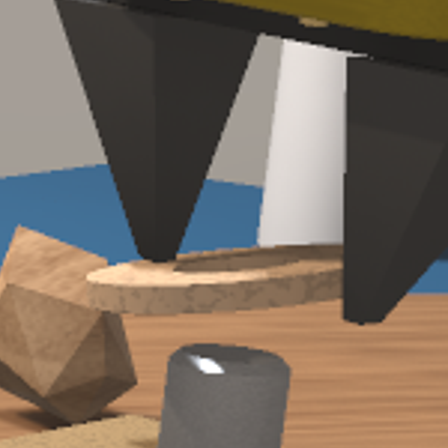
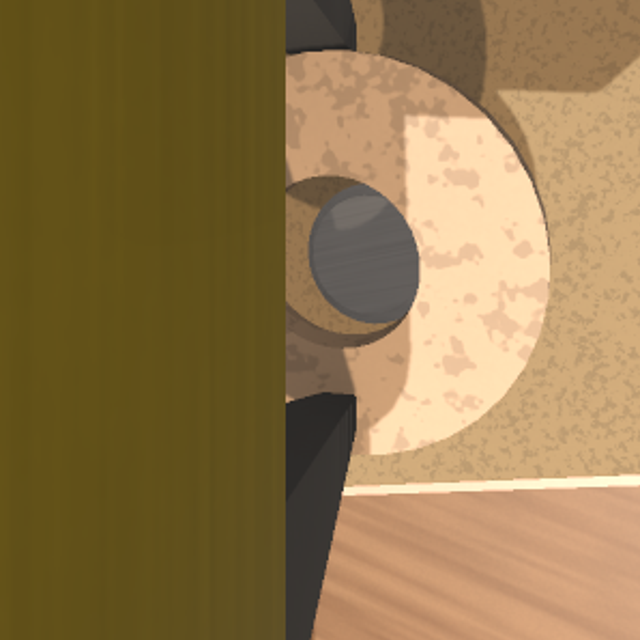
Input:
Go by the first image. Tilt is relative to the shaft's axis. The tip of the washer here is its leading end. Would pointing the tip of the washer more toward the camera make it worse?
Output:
Yes
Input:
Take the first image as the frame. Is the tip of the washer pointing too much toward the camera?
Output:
Yes
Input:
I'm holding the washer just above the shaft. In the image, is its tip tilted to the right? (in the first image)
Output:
Yes
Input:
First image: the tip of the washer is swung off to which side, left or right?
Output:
right
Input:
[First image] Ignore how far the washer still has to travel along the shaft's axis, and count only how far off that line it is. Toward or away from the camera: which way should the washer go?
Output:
Away from the camera
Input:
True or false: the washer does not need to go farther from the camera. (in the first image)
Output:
False
